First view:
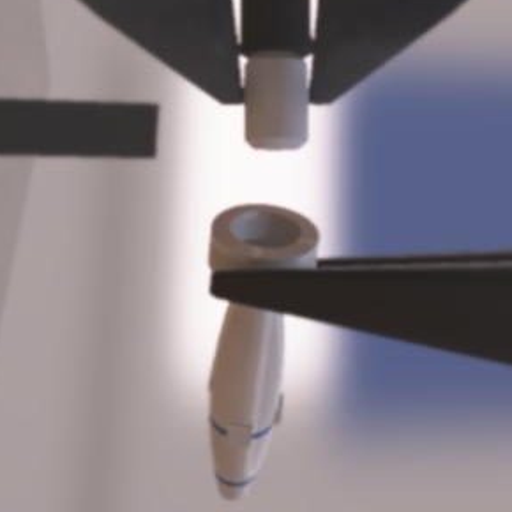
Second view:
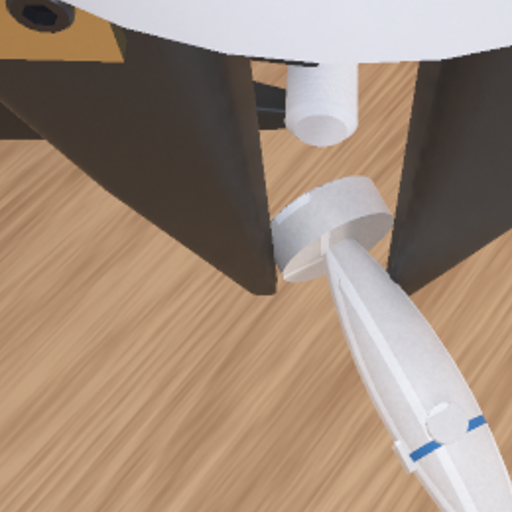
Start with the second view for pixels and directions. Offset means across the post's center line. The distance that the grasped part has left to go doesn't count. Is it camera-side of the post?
No.

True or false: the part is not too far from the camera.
False

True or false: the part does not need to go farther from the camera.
True

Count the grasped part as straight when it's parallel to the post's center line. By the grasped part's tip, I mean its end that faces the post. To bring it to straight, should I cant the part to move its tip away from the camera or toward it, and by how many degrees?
Tip away from the camera, 7.5°

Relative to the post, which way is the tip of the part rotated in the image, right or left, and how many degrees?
Left, 28.5 degrees
